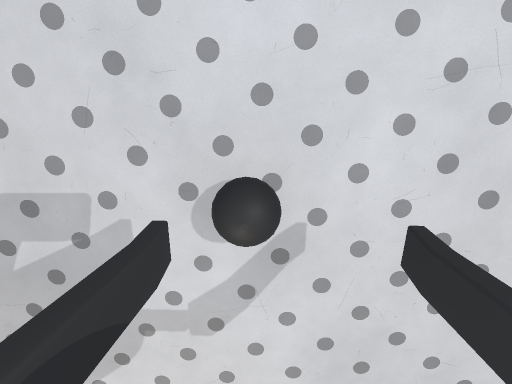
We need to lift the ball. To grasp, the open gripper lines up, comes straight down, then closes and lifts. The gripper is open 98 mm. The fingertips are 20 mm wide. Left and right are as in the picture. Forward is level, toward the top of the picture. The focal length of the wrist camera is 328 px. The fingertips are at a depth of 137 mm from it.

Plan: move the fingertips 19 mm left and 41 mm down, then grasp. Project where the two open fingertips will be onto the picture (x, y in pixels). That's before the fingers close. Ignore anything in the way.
(154, 204) and (336, 208)

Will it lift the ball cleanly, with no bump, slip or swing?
Yes.
